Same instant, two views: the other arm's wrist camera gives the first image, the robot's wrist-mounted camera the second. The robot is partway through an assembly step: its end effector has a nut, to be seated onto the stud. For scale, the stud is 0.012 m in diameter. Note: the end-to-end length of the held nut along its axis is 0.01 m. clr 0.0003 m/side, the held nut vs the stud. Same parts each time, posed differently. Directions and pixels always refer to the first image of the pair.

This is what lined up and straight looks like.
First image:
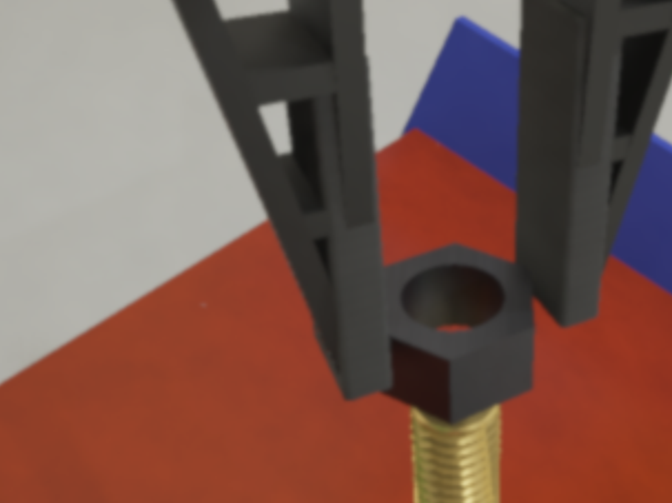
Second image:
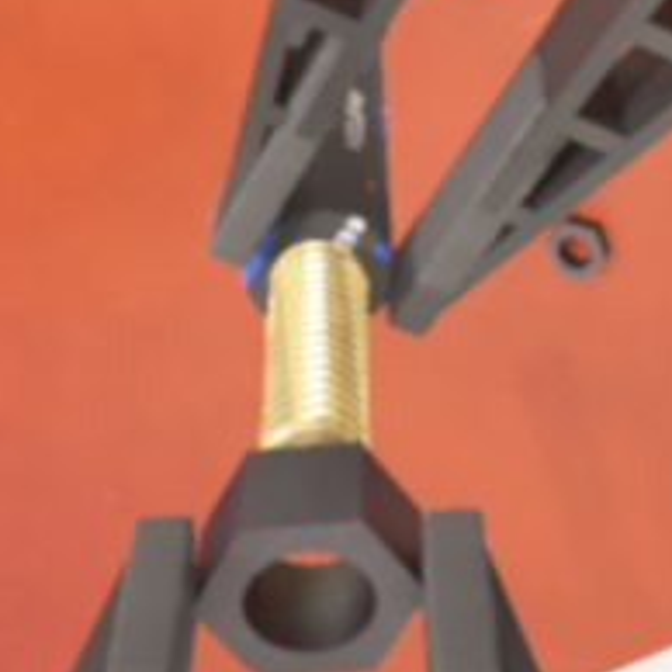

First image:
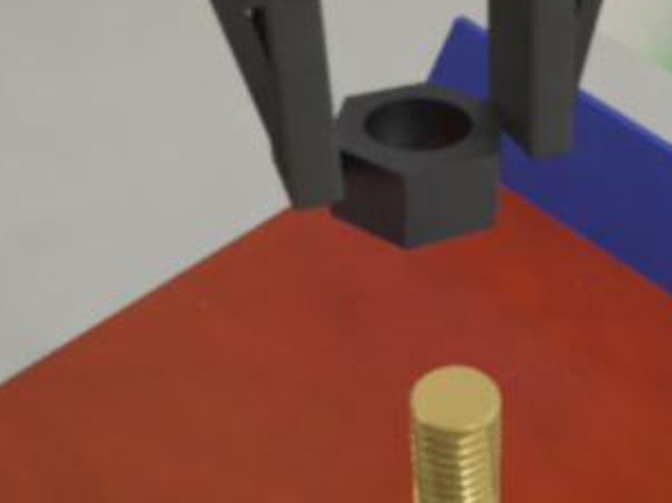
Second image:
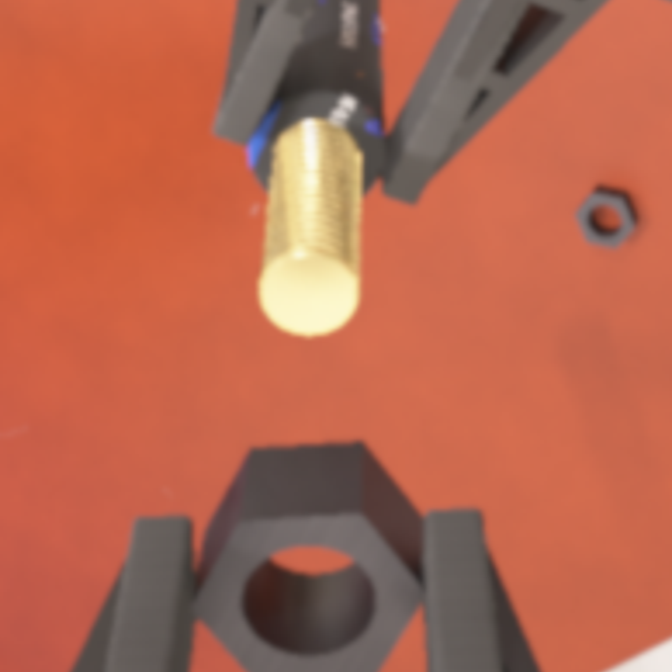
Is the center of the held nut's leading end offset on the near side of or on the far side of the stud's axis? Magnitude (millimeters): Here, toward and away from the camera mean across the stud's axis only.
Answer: 6.8 mm to the far side
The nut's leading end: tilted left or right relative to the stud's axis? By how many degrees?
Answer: 2° left
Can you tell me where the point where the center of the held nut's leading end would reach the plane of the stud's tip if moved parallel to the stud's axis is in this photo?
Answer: (425, 360)

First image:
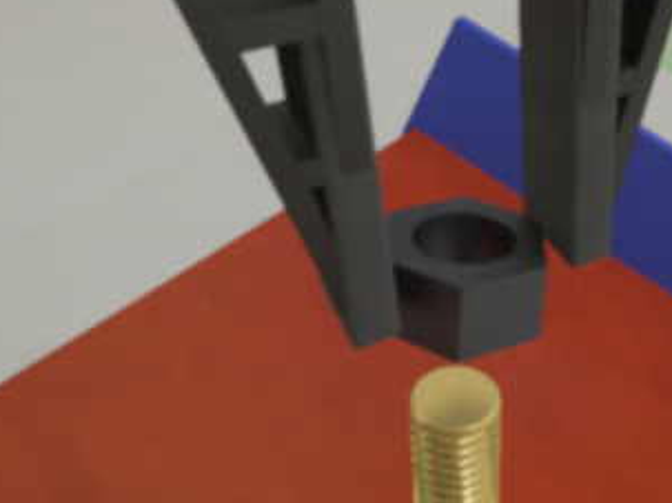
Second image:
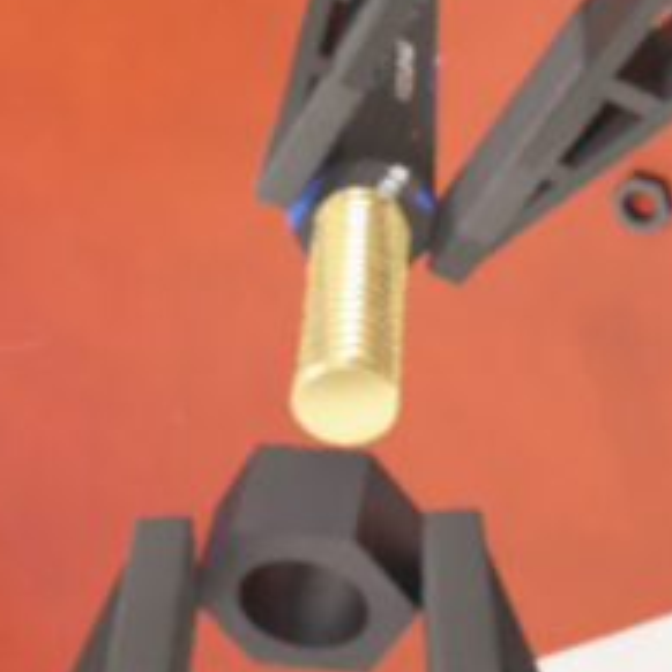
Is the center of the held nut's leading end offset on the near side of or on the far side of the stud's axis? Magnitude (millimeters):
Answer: 1.4 mm to the far side
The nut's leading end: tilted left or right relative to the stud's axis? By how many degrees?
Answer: 4° left
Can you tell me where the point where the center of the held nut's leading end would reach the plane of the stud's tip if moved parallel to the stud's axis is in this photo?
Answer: (460, 388)

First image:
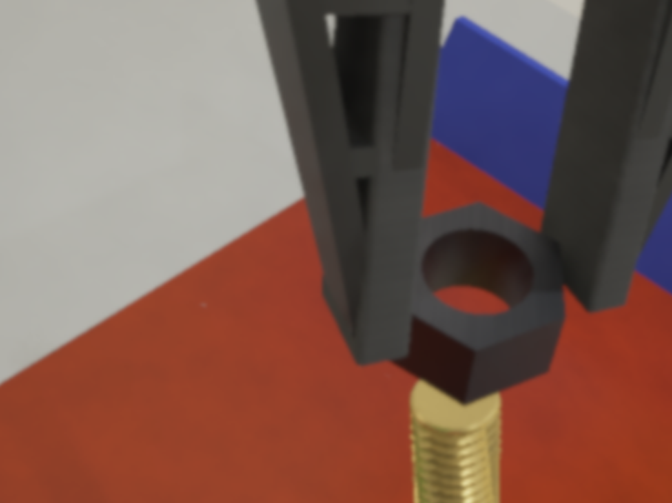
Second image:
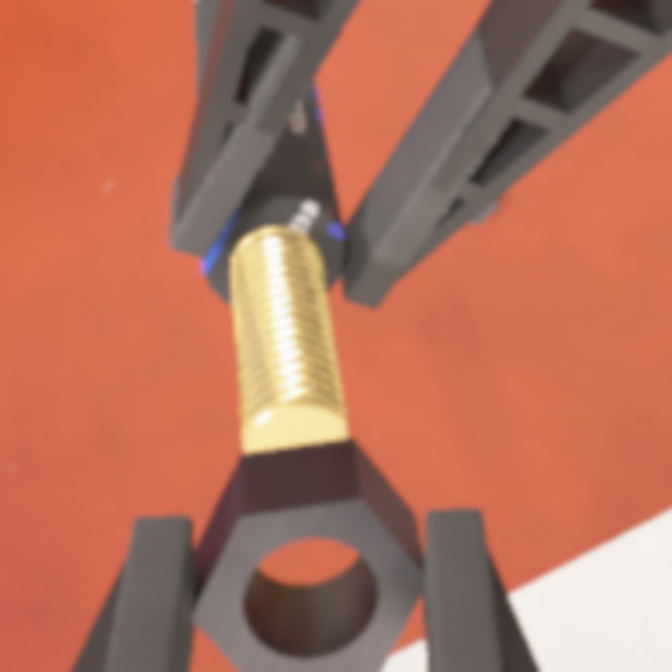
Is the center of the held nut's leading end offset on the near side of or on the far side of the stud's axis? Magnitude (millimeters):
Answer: 3.0 mm to the near side
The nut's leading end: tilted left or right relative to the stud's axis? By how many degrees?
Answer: 8° left
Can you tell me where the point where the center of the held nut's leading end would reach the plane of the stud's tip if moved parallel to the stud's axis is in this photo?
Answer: (467, 413)

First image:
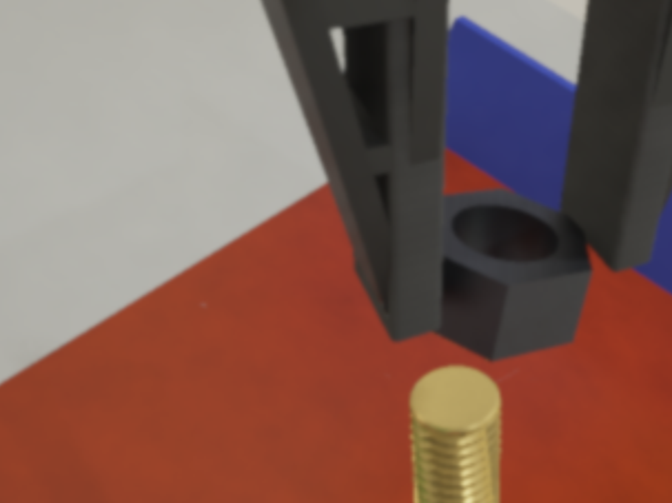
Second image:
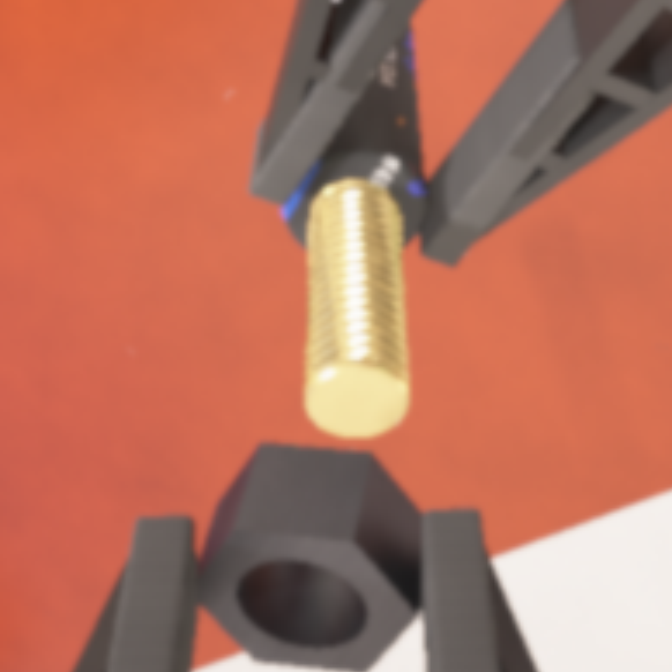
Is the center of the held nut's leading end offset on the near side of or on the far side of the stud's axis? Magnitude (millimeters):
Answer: 1.1 mm to the near side
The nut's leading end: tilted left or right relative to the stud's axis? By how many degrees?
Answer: 10° left
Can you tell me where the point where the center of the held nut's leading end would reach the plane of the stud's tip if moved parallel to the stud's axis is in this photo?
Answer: (488, 402)
